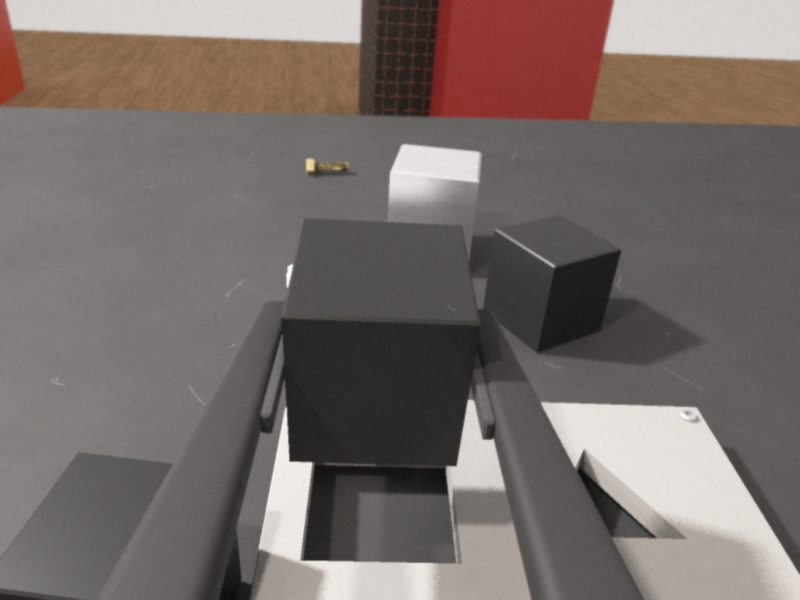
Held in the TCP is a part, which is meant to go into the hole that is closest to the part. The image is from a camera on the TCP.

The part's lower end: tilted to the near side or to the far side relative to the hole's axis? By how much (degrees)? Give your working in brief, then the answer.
If it were straight, the part would be seen about 50° from end-on
It's seen about 45° from end-on
Its tail end leans 50 - 45 = 5° to the near side, so its lower end points to the far side
Answer: far side, 5°

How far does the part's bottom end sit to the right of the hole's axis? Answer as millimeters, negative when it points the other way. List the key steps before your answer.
Lower end at [374, 405], hole at [381, 499]
Gap along the axis ≈ 35.3 mm
Pushed straight in, it lands at [369, 507]
Its miss has a component of 11.9 px left
Scale that way ≈ 3.72 px/mm
Offset = 11.9 / 3.72 = 3.2 mm
Answer: -3.2

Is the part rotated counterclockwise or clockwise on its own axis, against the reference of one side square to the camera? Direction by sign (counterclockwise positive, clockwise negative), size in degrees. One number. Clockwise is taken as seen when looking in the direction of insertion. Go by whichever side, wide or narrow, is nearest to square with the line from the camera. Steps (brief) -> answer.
Across its lower end, its midline runs from [300, 403] to [447, 408]
Square to the camera, that would run from [301, 402] to [447, 409]
So it's rolled about 1° counterclockwise
Answer: 1

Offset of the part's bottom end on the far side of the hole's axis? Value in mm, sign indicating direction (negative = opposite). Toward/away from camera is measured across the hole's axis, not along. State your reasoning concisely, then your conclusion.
Lower end at [374, 405], hole at [381, 499]
Gap along the axis ≈ 35.3 mm
Pushed straight in, it lands at [369, 507]
Its miss has a component of 9.2 px to the near side
Scale that way ≈ 2.91 px/mm
Offset = 9.2 / 2.91 = 3.2 mm
Answer: -3.2
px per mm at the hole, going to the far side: 2.9
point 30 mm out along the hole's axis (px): [387, 414]
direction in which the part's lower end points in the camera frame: [-0.06, 0.81, 0.59]
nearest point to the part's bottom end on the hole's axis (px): [388, 398]
